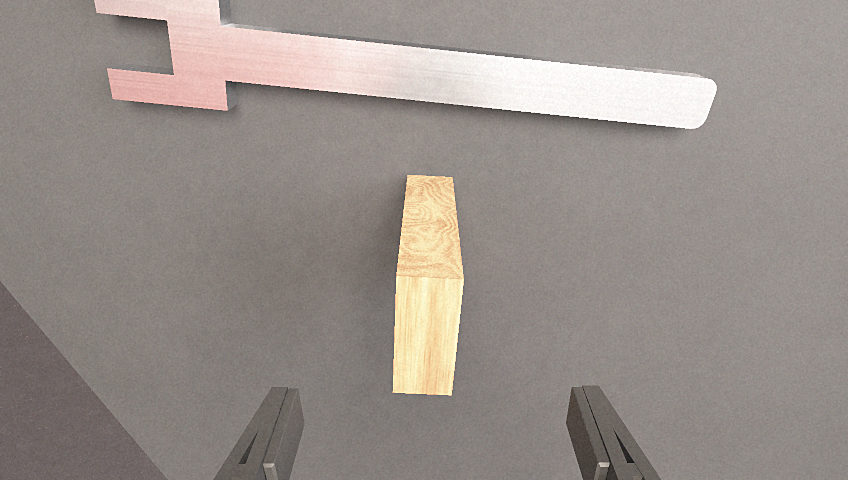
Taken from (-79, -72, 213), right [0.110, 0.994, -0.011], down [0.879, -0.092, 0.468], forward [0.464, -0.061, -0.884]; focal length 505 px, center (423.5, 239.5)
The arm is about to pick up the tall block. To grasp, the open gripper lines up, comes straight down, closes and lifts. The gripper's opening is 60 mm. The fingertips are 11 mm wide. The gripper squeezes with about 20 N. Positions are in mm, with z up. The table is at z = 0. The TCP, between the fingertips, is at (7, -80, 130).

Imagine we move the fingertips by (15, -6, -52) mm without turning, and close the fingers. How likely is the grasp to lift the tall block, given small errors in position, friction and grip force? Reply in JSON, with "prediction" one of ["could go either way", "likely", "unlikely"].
{"prediction": "likely"}
